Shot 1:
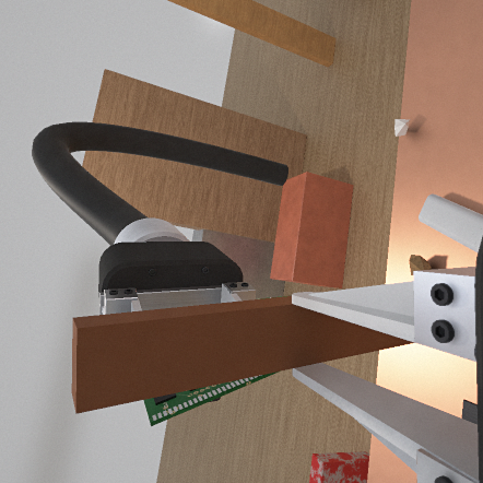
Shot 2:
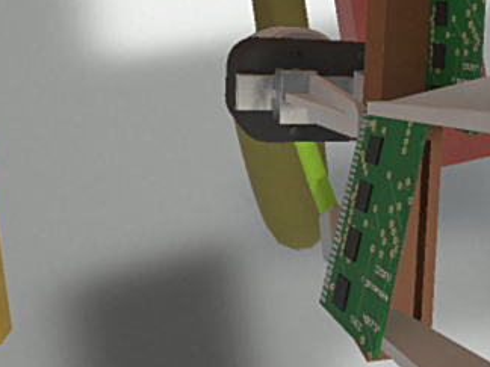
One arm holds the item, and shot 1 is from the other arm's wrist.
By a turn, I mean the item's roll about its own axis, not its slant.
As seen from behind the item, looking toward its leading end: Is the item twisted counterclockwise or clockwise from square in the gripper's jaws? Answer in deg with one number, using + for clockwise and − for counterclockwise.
14
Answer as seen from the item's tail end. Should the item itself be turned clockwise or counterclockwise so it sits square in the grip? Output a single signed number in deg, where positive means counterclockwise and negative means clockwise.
14
